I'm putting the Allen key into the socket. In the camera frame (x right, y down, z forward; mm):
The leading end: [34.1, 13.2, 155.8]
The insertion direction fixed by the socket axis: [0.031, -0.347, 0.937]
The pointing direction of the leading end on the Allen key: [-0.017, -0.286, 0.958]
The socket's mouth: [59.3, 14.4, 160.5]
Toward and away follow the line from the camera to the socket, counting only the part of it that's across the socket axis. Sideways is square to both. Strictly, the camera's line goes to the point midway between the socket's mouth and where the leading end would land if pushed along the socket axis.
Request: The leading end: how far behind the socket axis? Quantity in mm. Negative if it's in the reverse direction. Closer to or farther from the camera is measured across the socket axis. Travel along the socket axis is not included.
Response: -16

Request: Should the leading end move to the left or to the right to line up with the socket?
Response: right

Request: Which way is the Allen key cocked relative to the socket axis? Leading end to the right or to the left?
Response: left

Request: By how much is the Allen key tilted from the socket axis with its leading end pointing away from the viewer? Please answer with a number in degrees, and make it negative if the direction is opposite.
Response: 1.7
